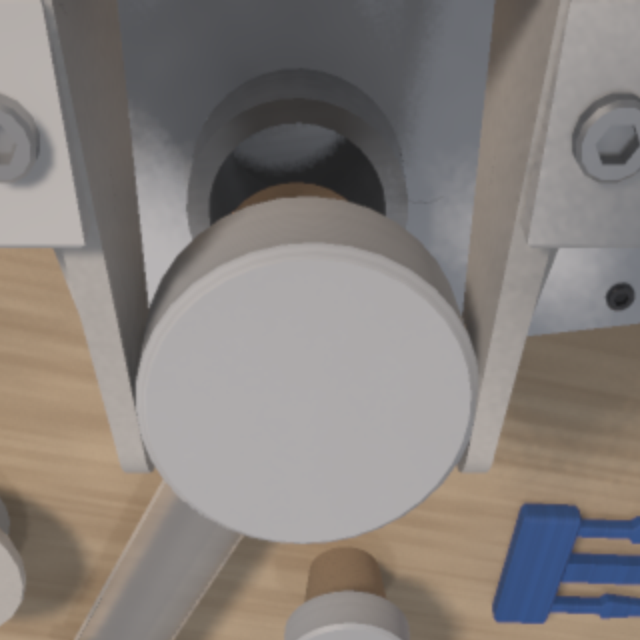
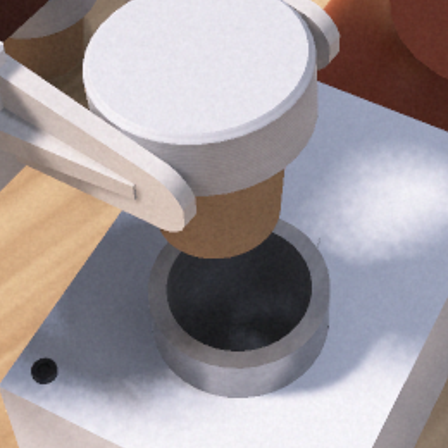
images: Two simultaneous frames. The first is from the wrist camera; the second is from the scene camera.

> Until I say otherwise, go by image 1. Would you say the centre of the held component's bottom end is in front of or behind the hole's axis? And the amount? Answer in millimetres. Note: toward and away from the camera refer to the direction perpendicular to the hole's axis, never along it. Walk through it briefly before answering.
Image 1: leading end at (295, 265), hole at (297, 214)
Image 2: leading end at (218, 209), hole at (239, 286)
Let g be the gap along the axis, d the offset away from image 1's camera, and s the offset to the right in image 1
s ≈ -0.1 mm
In image 1 it looks 5.6 mm out along the axis: 0.44 g + 0.9 d = 5.6
In image 2 it looks 12.0 mm out along the axis: 0.52 g - 0.54 d + 0.66 s = 12.0
Solving: g = 19.7 mm, d = -3.4 mm
Answer: In front, 3.4 mm

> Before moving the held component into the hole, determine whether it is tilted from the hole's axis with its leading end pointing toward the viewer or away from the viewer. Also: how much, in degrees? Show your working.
If it were straight, the held component would be seen about 29° from end-on
It's seen about 24° from end-on
Its rear end leans 29 - 24 = 5° toward the viewer, so its leading end points away from the viewer
Answer: Away, 5 deg
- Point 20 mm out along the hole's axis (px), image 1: (296, 292)
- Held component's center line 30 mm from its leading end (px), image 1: (307, 397)
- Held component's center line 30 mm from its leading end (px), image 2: (200, 70)
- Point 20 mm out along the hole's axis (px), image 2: (235, 217)
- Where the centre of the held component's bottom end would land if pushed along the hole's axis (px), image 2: (222, 277)
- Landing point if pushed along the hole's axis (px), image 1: (296, 190)

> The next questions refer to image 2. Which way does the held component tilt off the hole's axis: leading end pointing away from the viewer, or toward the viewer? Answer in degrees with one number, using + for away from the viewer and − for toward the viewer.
-5

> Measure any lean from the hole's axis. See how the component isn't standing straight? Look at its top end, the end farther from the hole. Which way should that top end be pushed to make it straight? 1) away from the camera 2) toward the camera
2
